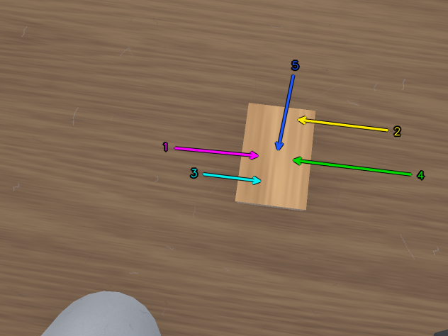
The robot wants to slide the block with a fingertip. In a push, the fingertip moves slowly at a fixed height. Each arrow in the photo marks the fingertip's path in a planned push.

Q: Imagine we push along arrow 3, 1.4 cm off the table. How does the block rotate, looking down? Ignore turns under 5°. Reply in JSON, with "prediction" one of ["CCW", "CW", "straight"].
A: {"prediction": "CCW"}
